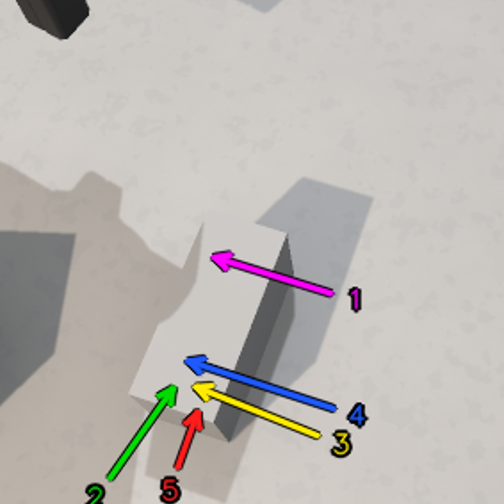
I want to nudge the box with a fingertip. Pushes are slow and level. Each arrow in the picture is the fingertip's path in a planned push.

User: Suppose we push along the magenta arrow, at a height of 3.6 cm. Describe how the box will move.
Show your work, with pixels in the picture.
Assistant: The push goes from (330, 293) to (214, 257).
In the picture, it goes mostly left.
The center of mass is at (219, 328). Projected to the push's height, it's at (213, 316).
The push's line passes above the center of mass.
Pushing left, above the center of mass, turns it counterclockwise.
Answer: It slides, and turns counterclockwise by about 45° (seen from above).
